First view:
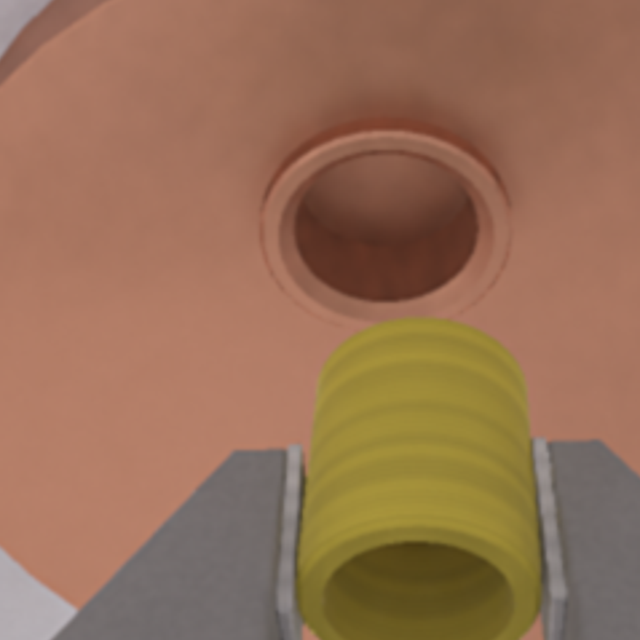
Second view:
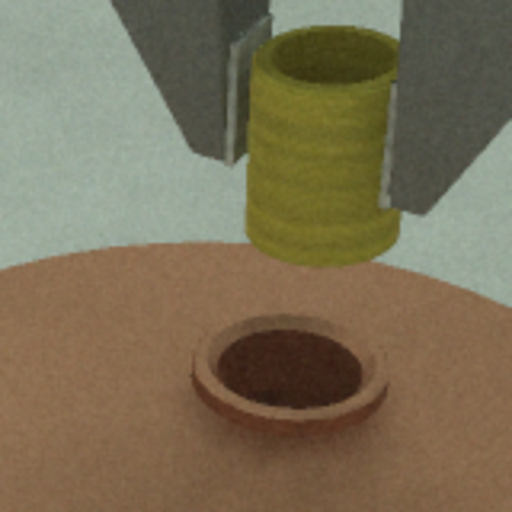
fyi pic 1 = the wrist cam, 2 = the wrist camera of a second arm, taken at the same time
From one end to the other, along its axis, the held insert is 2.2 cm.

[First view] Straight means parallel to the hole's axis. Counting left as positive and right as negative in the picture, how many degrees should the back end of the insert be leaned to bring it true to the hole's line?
-3°
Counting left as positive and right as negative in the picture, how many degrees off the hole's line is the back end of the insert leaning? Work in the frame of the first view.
3°
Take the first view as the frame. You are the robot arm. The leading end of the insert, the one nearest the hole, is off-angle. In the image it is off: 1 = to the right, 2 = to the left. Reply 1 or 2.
1
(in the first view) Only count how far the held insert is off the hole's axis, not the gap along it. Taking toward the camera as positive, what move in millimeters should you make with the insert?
2 mm
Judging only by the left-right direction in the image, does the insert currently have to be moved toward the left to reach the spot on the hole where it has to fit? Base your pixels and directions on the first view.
Yes
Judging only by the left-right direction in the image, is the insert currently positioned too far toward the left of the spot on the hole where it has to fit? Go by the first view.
No
